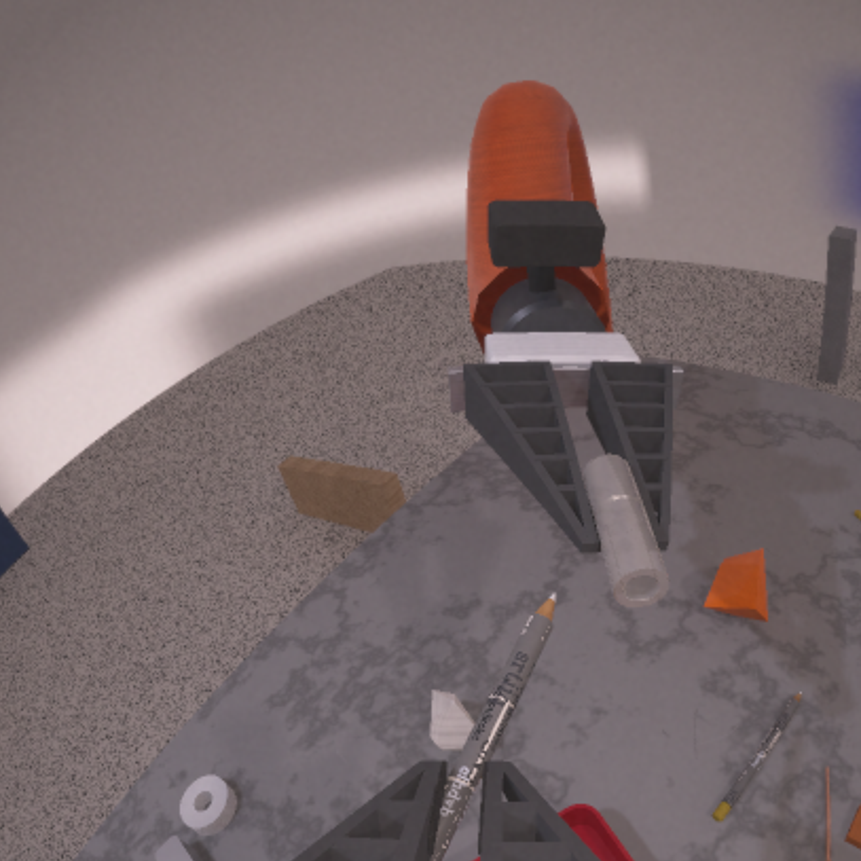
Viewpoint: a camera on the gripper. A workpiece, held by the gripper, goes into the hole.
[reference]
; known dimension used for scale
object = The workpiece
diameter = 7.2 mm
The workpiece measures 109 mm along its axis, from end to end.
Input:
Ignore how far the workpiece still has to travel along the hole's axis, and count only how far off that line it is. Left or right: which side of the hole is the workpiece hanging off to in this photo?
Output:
left
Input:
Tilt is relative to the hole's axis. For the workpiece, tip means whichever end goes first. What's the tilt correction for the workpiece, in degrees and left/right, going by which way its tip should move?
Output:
26° left
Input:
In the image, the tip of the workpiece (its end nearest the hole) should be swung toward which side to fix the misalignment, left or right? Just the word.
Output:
left
